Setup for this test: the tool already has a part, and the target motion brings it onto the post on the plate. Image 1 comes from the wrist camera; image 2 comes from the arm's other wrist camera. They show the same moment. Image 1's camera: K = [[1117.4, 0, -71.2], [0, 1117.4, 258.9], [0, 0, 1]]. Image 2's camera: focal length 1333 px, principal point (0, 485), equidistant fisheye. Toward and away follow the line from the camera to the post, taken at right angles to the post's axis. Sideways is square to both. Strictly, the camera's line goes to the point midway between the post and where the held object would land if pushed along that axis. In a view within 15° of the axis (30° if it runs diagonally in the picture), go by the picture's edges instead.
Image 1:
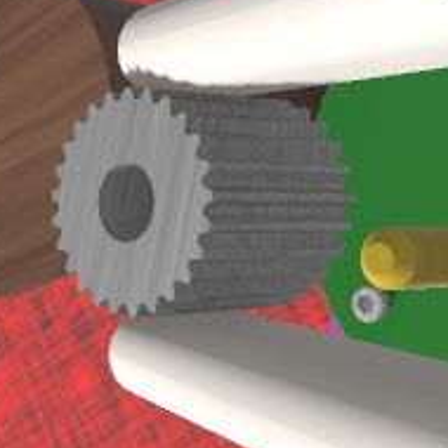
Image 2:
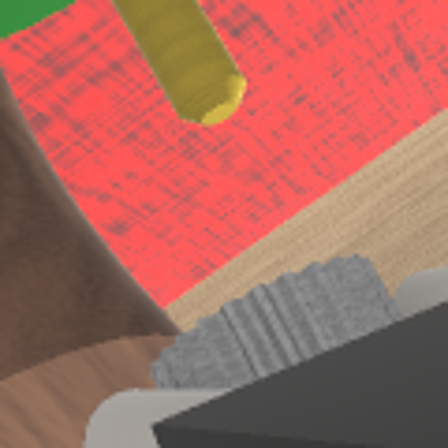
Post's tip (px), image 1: (378, 259)
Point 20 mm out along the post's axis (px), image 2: (321, 296)
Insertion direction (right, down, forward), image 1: [0.83, -0.02, 0.55]
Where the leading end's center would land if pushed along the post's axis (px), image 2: (161, 134)
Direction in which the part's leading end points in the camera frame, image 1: [0.83, -0.02, 0.55]
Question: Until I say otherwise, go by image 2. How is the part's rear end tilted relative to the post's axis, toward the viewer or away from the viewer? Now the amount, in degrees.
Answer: 0°
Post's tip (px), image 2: (220, 113)
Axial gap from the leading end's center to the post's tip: 20.0 mm
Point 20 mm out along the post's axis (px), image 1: (262, 263)
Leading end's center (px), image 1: (264, 203)
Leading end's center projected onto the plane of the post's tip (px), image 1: (379, 205)
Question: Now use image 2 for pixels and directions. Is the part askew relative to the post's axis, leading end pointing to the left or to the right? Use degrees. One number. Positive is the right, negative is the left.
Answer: 0
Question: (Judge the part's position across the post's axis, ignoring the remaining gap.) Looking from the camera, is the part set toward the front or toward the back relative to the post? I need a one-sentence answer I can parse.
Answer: It is set toward the front.
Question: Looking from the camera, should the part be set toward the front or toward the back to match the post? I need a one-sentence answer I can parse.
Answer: It should be set toward the back.
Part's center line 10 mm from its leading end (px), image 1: (197, 203)
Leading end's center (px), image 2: (261, 319)
